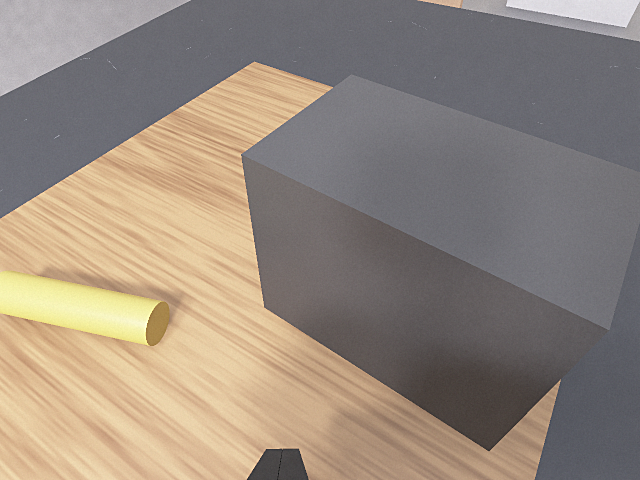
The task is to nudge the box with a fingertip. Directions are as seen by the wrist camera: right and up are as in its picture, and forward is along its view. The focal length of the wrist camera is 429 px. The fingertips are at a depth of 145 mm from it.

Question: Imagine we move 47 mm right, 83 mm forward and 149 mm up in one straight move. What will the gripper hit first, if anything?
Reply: The box

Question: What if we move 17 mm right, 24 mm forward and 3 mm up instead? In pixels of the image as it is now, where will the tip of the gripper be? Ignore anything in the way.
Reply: (330, 418)

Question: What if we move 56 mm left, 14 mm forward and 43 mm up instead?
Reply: (134, 322)

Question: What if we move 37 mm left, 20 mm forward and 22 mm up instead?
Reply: (190, 372)

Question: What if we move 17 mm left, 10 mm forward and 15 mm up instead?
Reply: (238, 402)

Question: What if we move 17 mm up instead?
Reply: (282, 407)

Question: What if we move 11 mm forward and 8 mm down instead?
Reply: (285, 462)
